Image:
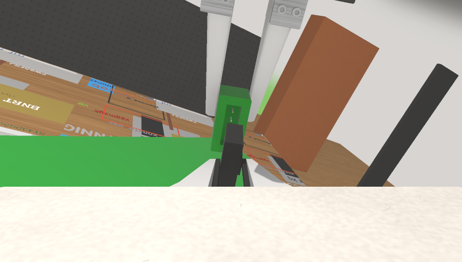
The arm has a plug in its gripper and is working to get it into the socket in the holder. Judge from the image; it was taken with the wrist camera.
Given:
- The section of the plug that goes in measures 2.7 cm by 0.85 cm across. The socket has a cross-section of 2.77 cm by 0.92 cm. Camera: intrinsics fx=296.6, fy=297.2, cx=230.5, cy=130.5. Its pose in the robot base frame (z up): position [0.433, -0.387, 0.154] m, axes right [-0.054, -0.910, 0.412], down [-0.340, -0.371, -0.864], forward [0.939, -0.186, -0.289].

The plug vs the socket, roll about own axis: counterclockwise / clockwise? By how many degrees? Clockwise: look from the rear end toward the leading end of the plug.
counterclockwise, 1°
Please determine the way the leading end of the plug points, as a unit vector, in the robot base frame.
[0.98, -0.01, 0.20]
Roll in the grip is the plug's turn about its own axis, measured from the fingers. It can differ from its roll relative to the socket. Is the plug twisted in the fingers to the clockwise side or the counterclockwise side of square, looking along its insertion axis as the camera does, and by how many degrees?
the clockwise side, 9 degrees
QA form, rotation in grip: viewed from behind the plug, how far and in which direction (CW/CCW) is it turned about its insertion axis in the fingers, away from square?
9° CW
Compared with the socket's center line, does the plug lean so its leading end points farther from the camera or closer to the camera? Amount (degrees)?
closer, 6°
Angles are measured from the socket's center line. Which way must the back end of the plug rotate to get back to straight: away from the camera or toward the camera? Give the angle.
Toward the camera, 6°
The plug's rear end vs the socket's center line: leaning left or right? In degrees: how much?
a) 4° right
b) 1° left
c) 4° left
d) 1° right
c
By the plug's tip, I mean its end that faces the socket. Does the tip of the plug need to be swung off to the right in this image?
No.
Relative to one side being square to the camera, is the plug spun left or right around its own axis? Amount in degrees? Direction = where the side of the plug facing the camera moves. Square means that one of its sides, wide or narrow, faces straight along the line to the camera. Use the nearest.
right, 5°
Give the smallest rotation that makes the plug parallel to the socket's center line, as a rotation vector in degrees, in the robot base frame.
[0, 7, 0]
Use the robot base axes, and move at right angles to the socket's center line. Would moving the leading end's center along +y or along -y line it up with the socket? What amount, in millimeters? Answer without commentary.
-y, 0.2 mm
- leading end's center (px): (231, 145)
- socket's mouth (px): (230, 126)
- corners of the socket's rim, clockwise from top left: (226, 104), (241, 106), (233, 146), (219, 144)
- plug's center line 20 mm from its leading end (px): (229, 167)
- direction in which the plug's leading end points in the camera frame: [0.04, -0.50, 0.86]
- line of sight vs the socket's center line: 23°
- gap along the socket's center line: 26.5 mm
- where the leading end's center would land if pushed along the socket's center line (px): (230, 126)
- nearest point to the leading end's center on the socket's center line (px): (231, 145)
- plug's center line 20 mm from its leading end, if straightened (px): (232, 163)
